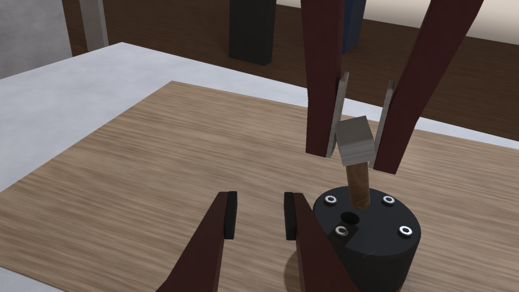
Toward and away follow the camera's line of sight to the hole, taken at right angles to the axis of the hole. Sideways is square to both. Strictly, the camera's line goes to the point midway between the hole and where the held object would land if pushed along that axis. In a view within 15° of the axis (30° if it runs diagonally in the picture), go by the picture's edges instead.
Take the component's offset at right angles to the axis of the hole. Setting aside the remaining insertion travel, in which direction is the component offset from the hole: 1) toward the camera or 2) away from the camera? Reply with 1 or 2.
2

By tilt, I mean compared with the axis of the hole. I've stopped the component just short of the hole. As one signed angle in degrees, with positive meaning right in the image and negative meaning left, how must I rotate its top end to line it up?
9°

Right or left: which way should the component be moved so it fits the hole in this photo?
left

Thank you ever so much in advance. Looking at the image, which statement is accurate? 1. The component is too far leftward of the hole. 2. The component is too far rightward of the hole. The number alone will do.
2

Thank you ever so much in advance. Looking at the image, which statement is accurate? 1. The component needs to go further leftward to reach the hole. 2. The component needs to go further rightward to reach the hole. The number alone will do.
1

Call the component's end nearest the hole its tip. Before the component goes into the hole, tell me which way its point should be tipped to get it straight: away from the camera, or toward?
Toward

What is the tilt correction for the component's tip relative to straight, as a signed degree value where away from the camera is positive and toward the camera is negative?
-26°
